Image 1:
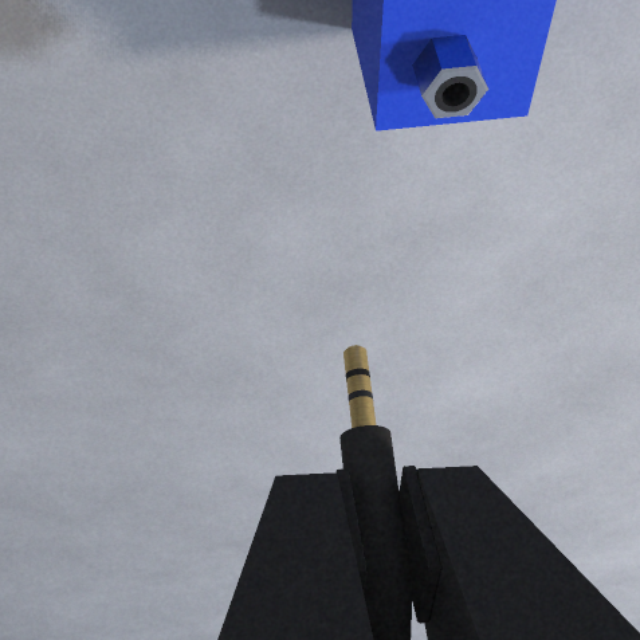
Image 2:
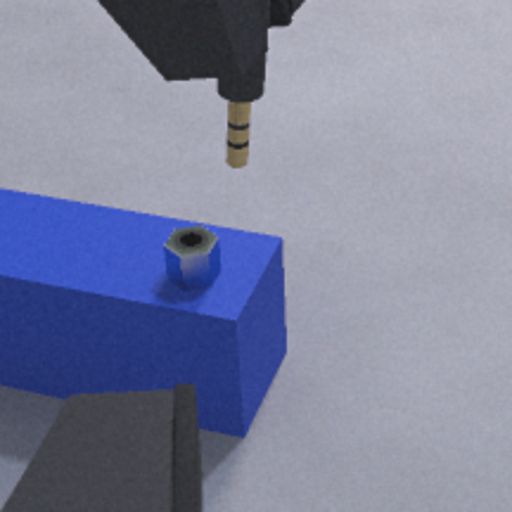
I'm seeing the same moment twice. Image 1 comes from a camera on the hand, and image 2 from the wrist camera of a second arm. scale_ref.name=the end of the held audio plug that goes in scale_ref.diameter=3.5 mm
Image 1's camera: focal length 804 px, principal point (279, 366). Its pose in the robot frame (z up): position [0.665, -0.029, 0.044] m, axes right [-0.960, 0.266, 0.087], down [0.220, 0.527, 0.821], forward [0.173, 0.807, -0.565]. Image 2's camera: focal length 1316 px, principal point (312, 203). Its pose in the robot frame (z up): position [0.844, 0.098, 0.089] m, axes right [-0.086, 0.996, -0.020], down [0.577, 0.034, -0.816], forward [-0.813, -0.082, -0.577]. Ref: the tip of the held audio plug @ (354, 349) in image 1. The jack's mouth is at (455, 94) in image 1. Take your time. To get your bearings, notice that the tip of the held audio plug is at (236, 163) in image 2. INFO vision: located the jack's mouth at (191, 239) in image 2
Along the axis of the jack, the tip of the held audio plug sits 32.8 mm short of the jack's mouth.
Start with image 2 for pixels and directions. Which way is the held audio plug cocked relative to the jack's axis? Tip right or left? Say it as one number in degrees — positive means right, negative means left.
-5.1
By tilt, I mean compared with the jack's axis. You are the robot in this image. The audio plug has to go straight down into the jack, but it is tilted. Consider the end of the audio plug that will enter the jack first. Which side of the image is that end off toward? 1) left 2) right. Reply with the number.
1
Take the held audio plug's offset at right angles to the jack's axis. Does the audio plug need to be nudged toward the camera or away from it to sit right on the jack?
Away from it
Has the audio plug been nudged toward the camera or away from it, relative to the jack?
Toward it
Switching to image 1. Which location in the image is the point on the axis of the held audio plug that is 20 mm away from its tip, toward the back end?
(370, 475)
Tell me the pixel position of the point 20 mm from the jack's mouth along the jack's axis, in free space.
(486, 184)
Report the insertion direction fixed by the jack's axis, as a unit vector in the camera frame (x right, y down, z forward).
[-0.09, -0.82, 0.56]
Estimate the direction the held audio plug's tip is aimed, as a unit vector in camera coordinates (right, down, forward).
[-0.06, -0.88, 0.47]
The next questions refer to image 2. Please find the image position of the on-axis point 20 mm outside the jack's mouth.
(182, 149)
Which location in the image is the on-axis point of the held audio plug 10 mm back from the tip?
(239, 111)
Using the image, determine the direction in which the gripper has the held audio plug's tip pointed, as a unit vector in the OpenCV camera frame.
[-0.08, 0.78, 0.62]
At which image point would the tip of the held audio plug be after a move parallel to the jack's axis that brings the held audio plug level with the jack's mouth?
(246, 323)
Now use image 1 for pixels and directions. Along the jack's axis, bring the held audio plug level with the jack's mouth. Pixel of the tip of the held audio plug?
(327, 194)
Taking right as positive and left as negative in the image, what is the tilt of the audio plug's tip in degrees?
3.1°
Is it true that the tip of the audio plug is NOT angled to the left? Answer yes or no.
yes
